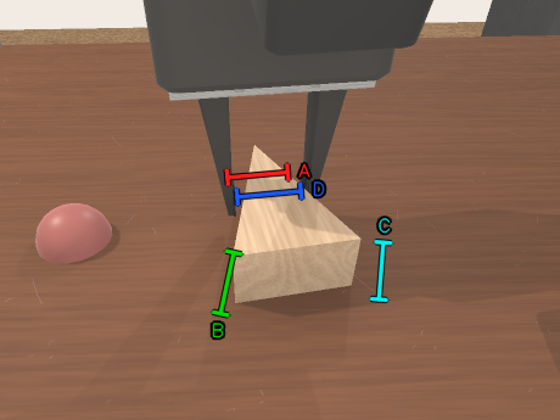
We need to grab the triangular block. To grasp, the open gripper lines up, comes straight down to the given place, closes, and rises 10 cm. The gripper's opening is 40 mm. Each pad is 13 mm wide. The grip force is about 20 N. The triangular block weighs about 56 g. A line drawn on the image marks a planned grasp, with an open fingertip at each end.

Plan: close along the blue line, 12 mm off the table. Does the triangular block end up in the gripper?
Yes.
